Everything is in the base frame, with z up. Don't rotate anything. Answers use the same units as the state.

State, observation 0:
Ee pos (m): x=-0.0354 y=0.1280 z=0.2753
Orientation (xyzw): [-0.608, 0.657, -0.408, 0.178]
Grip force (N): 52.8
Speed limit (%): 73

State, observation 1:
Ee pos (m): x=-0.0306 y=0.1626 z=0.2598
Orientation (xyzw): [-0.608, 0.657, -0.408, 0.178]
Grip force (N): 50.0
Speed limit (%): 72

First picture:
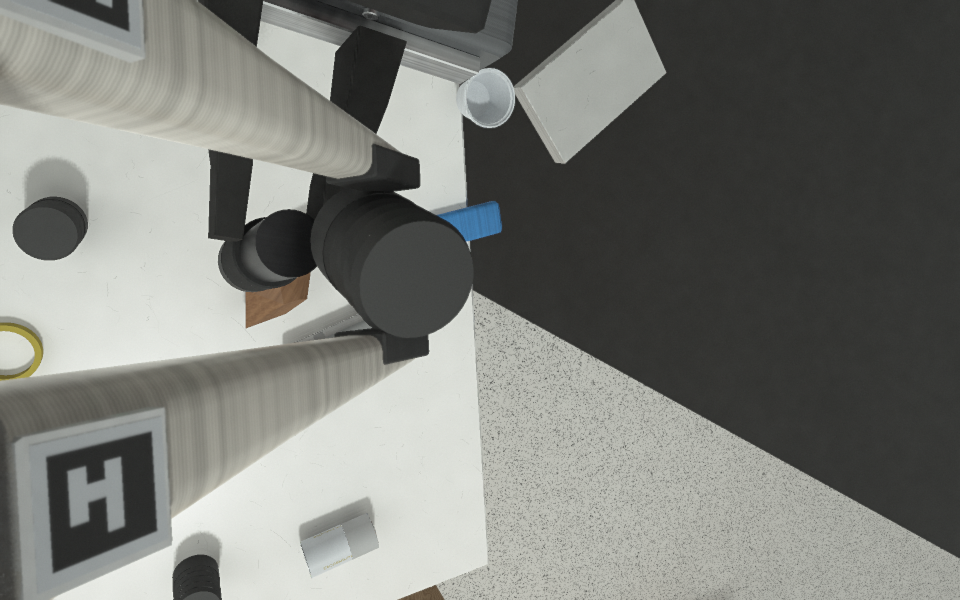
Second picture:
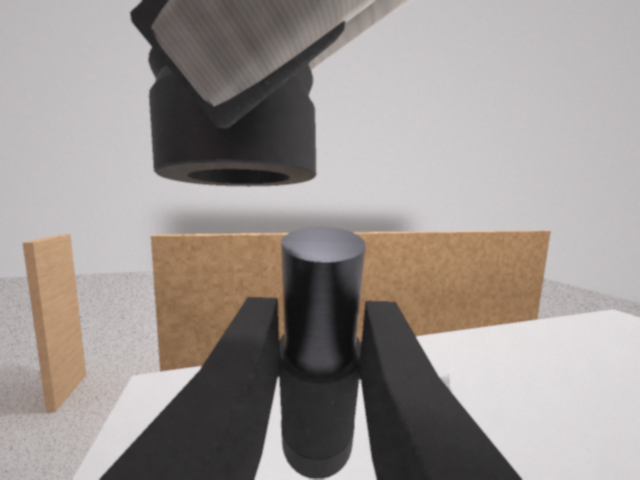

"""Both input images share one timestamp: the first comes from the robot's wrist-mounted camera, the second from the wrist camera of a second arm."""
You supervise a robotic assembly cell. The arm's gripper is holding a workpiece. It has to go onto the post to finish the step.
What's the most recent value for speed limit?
72%
